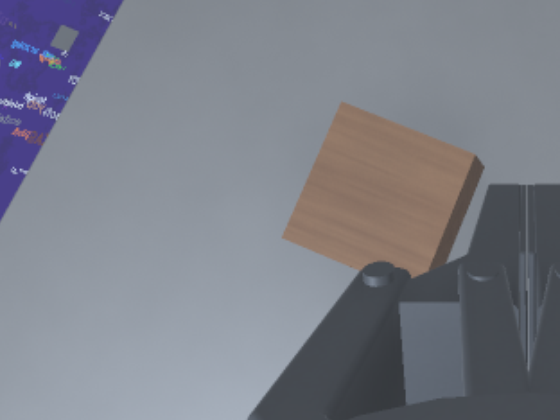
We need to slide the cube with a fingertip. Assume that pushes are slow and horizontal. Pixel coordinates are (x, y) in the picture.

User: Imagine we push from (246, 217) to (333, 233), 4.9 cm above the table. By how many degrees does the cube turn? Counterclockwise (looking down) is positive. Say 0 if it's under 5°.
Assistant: 23
